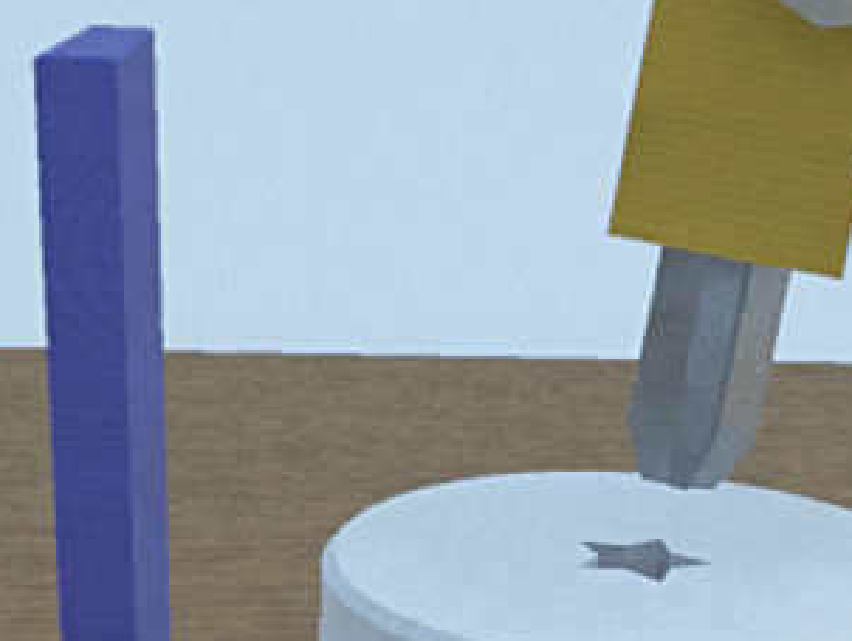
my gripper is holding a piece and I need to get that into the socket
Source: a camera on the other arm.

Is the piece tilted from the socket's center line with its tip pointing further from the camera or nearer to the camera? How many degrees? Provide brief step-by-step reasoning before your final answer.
If it were straight, the piece would be seen about 75° from end-on
It's seen about 81° from end-on
Its tail end leans 81 - 75 = 6° further from the camera, so its tip points nearer to the camera
Answer: 6 degrees nearer

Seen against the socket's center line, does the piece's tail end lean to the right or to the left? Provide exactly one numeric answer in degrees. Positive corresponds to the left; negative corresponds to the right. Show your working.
Tip at (673, 482)
20 mm back along its center line: (746, 125)
If it were straight, that would be at (701, 121)
The difference has a component of 46.6 px to the right
At about 18.61 px/mm, that's 46.6 / 18.61 = 2.5 mm
Its tail end leans asin(2.5 / 20) = 7° that way, so its tip points to the left
Answer: -7
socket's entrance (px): (638, 558)
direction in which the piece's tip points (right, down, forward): [-0.18, 0.96, 0.23]
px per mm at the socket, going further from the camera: 5.3
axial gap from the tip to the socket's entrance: 4.6 mm
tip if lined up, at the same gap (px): (643, 480)
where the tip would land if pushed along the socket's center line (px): (667, 559)
